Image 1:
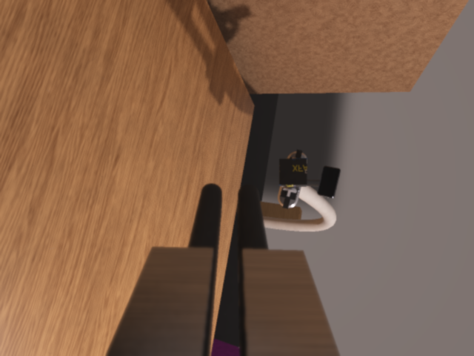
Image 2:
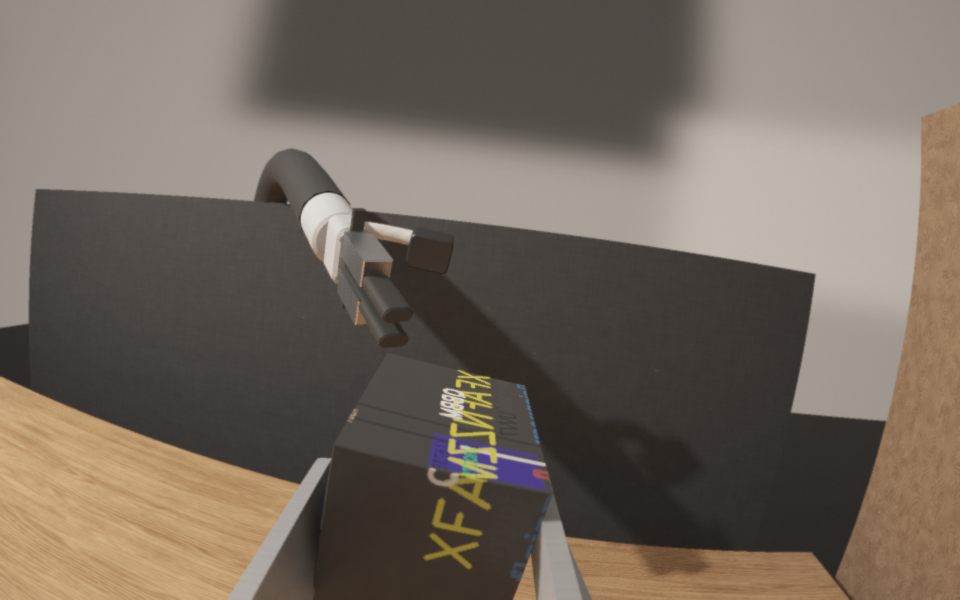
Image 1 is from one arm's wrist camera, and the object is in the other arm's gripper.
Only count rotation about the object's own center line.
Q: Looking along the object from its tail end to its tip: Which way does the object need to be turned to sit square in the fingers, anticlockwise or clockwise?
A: anticlockwise
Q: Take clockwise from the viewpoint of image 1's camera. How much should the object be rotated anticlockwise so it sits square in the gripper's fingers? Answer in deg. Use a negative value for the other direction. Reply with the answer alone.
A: -14
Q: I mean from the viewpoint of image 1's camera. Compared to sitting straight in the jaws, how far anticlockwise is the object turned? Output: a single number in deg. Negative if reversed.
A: 14
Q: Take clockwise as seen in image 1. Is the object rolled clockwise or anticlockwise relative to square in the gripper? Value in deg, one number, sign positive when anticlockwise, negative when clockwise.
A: 14
